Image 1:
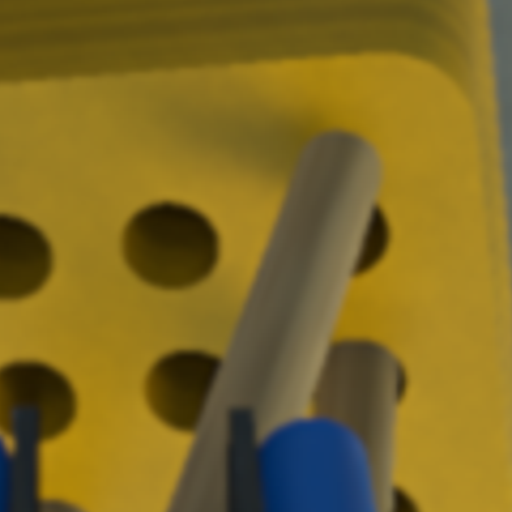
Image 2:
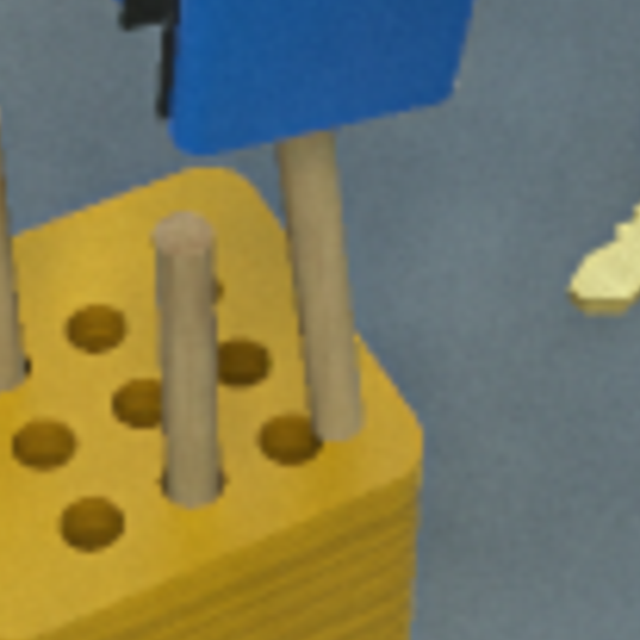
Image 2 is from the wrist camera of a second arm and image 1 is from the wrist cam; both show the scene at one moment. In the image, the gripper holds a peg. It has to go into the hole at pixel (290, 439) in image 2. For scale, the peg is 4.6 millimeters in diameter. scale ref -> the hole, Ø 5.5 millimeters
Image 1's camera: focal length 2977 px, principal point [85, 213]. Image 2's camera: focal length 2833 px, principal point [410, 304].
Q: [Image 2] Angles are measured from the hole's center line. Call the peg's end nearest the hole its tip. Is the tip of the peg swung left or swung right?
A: It's swung right.
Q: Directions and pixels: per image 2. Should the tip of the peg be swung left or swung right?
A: It should be swung left.
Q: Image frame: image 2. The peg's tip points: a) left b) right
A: b
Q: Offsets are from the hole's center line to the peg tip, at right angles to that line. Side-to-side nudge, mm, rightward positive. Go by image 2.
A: -3.9 mm
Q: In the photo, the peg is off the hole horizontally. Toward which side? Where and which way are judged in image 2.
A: The right side
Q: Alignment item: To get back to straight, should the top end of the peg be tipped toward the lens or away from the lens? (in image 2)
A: The top end should be tipped 6° toward the lens.
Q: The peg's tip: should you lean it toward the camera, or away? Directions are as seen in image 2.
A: away
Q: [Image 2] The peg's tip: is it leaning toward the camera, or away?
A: toward
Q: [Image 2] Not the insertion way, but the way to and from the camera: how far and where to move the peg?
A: 1.6 mm closer to the camera
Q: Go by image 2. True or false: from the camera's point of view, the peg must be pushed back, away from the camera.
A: False
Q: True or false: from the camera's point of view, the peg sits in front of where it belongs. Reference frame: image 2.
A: False
